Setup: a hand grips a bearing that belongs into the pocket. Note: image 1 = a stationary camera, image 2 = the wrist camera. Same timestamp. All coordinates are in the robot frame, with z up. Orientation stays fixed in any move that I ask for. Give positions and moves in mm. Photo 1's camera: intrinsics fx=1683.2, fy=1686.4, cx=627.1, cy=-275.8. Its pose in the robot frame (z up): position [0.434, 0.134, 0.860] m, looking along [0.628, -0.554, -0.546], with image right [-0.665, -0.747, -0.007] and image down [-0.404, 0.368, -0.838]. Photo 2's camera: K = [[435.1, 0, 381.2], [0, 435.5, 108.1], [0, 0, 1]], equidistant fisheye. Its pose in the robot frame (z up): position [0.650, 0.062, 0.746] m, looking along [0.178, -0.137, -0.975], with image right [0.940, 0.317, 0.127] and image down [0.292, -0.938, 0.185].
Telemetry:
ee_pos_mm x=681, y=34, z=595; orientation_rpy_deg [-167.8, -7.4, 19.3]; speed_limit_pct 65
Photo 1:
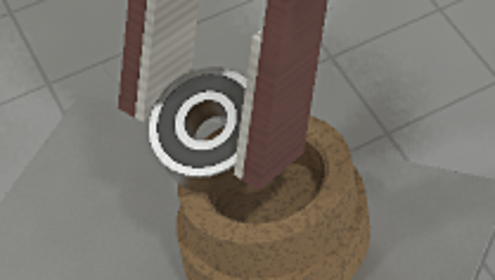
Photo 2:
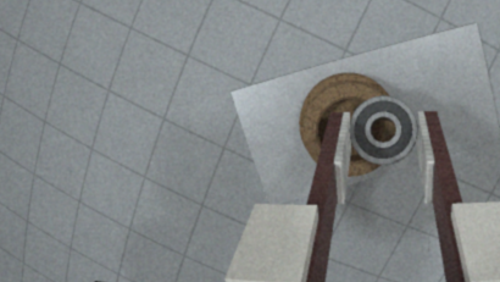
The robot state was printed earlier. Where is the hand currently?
x=681, y=34, z=595
